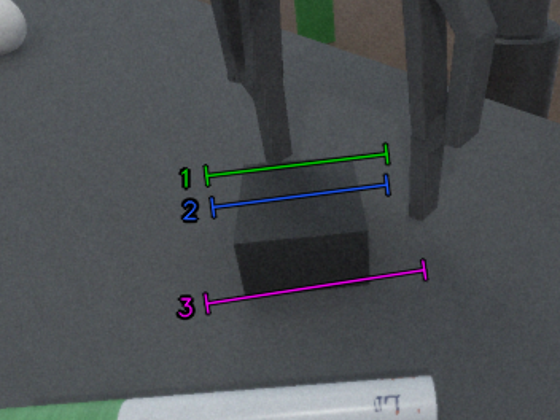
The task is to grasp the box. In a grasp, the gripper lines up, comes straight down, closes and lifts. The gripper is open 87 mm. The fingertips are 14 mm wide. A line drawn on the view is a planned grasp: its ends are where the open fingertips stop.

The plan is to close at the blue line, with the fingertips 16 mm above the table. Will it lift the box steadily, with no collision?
Yes.
